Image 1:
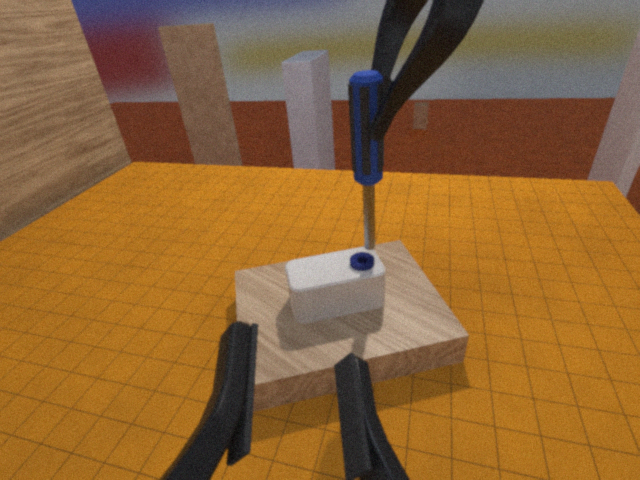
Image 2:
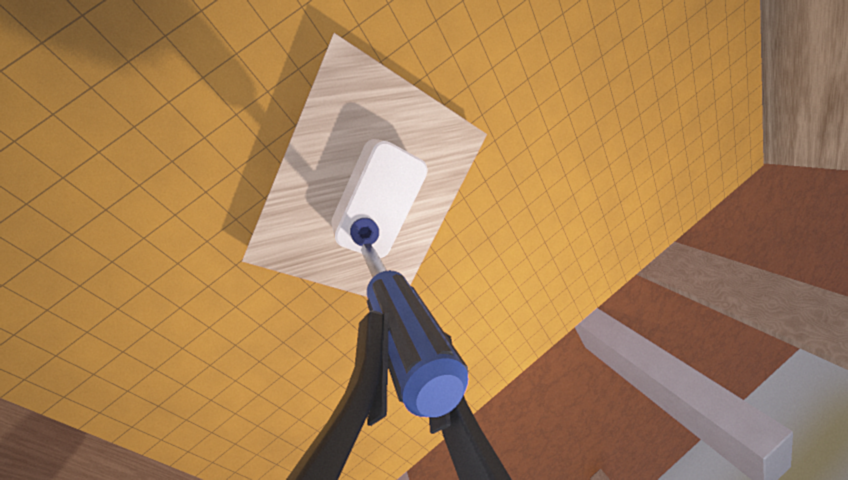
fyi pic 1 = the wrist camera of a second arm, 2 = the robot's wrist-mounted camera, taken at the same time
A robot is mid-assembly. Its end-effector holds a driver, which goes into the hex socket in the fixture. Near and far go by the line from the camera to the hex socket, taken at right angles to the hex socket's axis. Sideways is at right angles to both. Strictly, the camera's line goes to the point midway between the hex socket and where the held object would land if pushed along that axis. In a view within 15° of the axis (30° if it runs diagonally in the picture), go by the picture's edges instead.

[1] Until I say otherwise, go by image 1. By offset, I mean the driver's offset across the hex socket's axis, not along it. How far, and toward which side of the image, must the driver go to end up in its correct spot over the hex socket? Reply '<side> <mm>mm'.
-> left 6.3mm
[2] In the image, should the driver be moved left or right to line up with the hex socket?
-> Left
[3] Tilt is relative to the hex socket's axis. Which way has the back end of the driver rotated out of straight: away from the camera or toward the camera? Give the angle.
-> Toward the camera, 2°
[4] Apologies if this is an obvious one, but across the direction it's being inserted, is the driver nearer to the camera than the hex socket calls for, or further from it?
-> further
